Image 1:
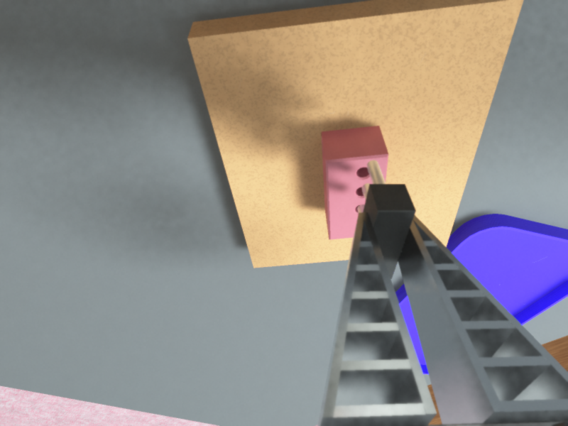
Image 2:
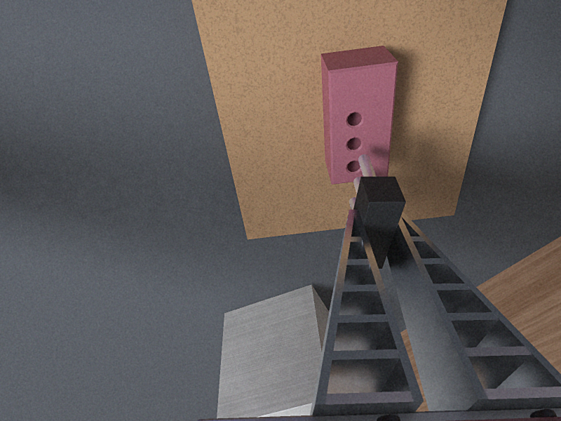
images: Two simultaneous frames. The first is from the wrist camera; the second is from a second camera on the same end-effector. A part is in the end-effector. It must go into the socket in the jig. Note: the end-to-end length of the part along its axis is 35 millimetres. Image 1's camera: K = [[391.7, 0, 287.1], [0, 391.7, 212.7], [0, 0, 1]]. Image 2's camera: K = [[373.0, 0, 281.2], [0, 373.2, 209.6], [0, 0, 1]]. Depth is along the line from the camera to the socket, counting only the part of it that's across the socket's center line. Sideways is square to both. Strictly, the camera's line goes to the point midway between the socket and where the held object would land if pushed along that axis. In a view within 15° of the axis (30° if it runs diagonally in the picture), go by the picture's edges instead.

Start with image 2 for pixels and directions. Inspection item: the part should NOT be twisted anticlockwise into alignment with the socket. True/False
False
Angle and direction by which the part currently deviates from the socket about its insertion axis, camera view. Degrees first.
8° clockwise
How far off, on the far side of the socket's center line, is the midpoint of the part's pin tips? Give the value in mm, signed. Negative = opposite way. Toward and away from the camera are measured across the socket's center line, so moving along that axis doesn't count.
12.1
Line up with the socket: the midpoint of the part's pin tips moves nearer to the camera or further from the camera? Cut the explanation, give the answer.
nearer
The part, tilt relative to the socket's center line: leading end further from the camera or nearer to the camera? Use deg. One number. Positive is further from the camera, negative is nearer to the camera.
-3
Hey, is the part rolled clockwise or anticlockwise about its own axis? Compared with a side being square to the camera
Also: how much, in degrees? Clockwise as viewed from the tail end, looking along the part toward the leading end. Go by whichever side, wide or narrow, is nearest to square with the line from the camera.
clockwise, 23°
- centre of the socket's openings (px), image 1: (362, 192)
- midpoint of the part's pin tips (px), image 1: (367, 187)
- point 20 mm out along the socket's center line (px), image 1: (369, 224)
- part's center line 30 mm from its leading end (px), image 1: (382, 238)
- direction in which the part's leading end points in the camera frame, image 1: [-0.04, -0.68, 0.73]
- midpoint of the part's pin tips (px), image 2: (358, 180)
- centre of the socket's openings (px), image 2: (354, 144)
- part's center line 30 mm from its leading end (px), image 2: (373, 229)
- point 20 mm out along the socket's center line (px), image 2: (364, 169)
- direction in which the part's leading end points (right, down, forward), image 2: [-0.04, -0.68, 0.73]
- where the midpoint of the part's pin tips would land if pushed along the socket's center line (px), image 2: (354, 168)
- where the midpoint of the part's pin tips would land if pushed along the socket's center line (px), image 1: (363, 172)
